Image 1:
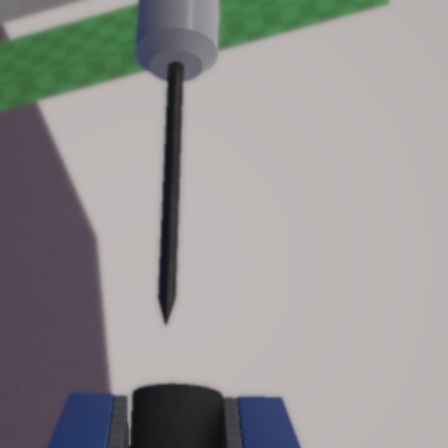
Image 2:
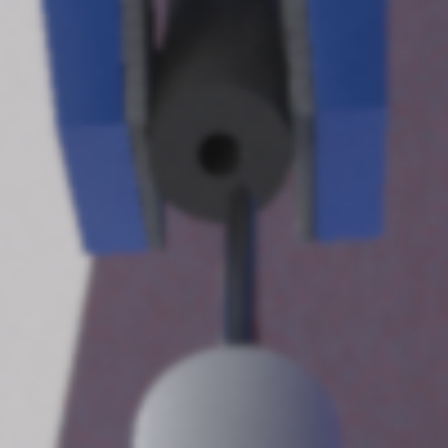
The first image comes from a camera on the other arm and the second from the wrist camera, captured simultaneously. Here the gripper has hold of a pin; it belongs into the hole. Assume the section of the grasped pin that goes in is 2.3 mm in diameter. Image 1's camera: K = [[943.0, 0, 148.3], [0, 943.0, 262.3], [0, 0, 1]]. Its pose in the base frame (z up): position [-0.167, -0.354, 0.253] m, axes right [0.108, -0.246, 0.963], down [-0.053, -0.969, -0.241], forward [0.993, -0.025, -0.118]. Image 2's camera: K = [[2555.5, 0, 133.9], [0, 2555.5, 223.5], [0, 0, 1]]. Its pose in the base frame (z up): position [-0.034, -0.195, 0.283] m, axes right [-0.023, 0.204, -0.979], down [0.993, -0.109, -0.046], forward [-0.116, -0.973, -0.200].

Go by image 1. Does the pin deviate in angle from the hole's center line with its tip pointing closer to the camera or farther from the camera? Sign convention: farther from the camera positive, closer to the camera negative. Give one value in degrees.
-3

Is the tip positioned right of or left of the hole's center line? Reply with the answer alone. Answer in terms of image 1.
left

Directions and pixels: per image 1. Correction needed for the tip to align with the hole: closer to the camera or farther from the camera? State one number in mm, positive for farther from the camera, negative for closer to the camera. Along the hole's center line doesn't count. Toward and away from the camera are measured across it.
0
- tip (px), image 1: (165,325)
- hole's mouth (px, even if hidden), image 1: (177,395)
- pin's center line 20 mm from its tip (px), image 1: (171,177)
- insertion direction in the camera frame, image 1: [-0.04, 0.92, -0.38]
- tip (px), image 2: (241,186)
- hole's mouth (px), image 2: (219,154)
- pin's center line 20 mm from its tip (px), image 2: (240,301)
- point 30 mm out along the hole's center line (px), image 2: (213,299)
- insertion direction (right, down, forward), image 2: [0.04, -0.32, 0.95]
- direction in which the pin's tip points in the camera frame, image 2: [0.04, -0.37, 0.93]
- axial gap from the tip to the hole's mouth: 8 mm
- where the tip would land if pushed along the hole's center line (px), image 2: (241,151)
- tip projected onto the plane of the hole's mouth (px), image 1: (163,394)

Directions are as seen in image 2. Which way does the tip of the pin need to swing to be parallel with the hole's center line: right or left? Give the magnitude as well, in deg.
0°
